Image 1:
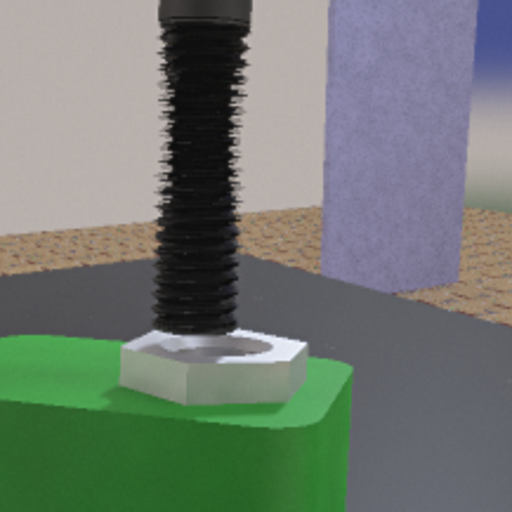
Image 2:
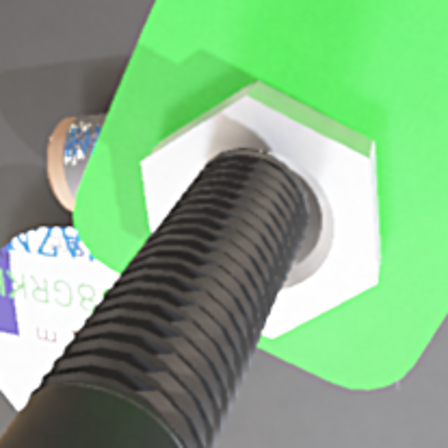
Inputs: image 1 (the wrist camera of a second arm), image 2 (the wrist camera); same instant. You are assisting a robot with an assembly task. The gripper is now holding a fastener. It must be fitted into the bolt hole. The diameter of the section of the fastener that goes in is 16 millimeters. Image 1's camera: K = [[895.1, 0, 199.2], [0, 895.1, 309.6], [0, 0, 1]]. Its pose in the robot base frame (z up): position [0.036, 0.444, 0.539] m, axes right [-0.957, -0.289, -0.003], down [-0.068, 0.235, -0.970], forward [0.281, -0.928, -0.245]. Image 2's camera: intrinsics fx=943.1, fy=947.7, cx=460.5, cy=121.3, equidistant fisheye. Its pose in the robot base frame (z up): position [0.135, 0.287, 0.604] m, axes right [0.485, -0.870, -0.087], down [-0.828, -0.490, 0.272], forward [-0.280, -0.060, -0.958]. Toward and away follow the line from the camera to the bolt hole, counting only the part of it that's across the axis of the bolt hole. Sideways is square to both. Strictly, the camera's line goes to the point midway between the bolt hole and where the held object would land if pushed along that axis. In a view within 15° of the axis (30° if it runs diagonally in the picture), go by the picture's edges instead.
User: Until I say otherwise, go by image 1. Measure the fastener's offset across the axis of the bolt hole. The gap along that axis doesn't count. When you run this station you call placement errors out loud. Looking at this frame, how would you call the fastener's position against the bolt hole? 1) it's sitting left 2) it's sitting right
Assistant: 1
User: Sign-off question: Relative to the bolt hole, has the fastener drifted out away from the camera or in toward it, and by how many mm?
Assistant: In toward the camera, 1.0 mm
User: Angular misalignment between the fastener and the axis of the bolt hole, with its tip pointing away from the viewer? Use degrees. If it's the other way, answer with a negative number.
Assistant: 2
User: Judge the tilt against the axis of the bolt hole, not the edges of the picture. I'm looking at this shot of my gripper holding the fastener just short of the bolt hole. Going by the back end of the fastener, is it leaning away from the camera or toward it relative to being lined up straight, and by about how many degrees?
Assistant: Toward the camera, 2°
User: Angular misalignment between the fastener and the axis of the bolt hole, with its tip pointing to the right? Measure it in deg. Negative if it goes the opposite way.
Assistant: 0
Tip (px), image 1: (194, 327)
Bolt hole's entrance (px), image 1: (216, 344)
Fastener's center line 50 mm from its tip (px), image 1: (204, 35)
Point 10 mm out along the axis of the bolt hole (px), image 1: (218, 289)
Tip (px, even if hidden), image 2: (250, 204)
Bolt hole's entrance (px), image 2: (258, 223)
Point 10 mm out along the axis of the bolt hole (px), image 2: (242, 258)
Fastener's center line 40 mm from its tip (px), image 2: (147, 383)
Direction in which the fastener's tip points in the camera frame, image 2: [0.04, -0.32, 0.95]
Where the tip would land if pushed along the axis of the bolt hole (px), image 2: (255, 195)
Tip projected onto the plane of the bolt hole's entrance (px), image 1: (194, 345)
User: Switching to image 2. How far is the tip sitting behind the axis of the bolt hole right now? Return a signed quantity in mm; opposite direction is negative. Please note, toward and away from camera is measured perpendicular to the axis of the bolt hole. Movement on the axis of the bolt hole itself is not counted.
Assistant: -3.5
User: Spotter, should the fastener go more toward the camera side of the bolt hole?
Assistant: No
